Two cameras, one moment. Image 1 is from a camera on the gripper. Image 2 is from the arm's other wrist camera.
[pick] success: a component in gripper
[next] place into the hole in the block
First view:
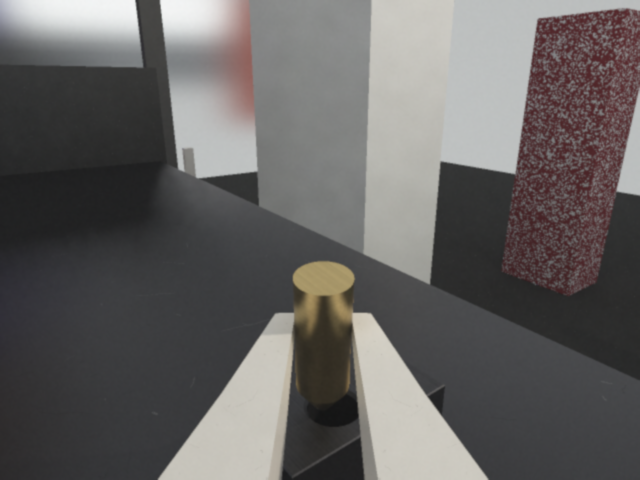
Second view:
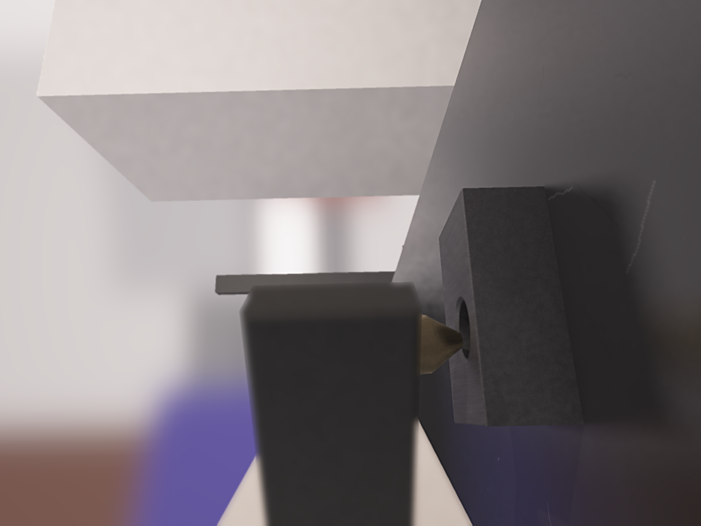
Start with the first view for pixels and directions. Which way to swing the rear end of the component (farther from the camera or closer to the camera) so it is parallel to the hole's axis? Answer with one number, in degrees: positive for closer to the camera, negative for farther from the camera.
-10

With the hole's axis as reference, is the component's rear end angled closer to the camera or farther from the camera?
Closer

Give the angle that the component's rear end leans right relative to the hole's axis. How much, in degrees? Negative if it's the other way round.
1

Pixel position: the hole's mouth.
[333, 405]

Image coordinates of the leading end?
[322, 404]

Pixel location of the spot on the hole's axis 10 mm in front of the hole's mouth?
[333, 383]

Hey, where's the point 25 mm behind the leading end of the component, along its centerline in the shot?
[322, 355]

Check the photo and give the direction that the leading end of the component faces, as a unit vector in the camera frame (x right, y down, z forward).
[-0.01, 0.88, 0.48]

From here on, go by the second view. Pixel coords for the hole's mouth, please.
[462, 329]

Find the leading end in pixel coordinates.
[459, 340]

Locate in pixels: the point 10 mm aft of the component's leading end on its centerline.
[431, 343]

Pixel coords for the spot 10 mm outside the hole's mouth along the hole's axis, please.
[432, 330]

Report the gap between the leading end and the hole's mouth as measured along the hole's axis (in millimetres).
1

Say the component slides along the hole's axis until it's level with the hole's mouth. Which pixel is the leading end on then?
[461, 340]

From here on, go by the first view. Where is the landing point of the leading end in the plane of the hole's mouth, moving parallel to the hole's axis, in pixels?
[322, 406]

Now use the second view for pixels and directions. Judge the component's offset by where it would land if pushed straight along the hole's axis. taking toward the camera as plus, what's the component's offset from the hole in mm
-2 mm

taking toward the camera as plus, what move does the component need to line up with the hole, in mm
+2 mm
